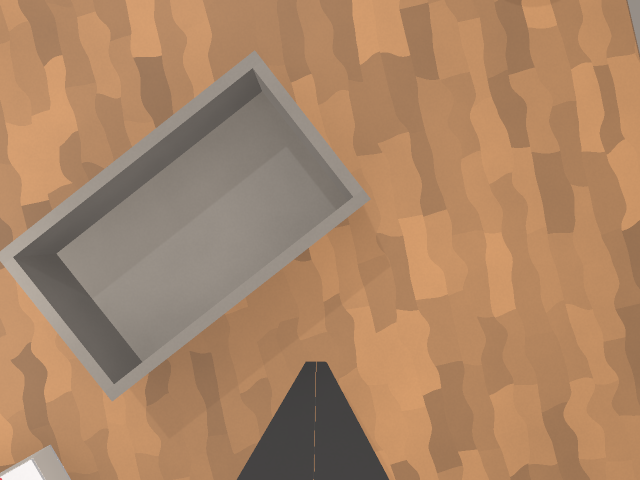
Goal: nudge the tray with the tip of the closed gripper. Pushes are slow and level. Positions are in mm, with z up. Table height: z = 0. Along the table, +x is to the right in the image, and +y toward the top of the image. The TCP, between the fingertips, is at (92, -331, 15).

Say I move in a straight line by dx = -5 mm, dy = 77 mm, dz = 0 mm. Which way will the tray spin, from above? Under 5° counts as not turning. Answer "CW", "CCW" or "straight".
CCW

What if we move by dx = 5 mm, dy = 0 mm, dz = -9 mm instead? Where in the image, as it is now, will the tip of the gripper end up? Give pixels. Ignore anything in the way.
(328, 371)

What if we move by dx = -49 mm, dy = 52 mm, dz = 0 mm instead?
(174, 228)

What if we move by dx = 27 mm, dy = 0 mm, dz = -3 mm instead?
(391, 376)

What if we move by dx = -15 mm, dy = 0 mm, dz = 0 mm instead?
(273, 379)
